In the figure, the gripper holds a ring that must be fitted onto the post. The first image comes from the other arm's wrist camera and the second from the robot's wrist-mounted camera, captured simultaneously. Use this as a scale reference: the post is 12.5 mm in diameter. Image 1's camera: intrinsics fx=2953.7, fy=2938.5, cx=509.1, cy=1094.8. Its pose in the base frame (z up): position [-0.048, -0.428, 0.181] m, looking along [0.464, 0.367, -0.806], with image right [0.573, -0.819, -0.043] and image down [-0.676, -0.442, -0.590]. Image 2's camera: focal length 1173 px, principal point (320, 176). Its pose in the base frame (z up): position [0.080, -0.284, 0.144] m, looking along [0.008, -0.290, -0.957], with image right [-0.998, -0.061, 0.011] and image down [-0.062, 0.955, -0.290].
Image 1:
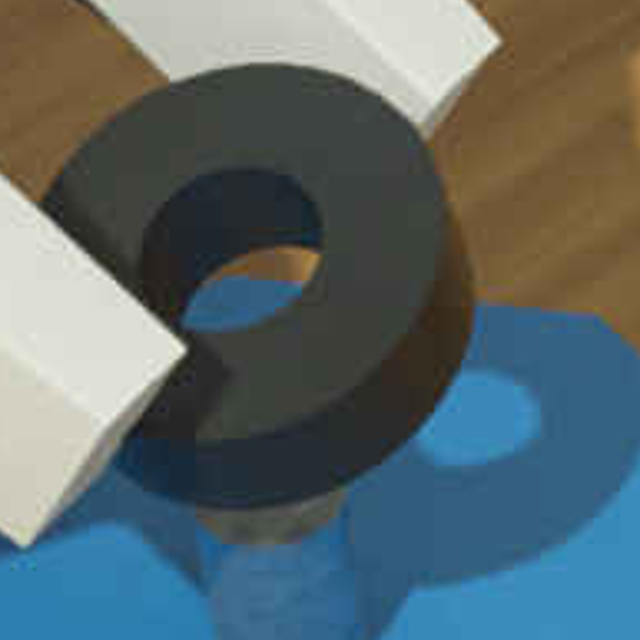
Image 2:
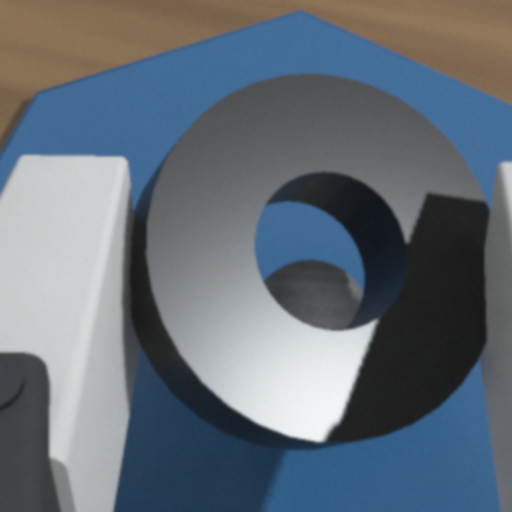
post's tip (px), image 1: (268, 493)
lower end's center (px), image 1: (268, 325)
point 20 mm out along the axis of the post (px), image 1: (238, 289)
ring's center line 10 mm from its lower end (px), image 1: (229, 247)
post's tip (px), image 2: (309, 317)
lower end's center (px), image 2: (294, 274)
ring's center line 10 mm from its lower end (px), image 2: (332, 249)
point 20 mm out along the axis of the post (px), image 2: (310, 278)
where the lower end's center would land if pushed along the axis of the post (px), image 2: (296, 306)
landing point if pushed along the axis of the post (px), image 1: (291, 487)

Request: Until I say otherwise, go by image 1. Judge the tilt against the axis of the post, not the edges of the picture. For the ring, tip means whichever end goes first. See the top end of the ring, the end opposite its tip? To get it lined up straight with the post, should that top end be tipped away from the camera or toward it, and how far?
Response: Away from the camera, 15 degrees.

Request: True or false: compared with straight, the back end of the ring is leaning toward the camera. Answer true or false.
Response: true

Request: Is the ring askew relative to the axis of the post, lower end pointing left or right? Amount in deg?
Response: right, 12 degrees

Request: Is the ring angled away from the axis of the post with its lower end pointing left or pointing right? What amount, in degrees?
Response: right, 12 degrees

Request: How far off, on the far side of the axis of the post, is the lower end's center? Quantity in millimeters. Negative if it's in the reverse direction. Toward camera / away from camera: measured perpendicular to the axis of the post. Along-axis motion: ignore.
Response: 0

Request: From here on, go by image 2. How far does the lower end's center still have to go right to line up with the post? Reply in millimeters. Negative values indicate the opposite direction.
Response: 1
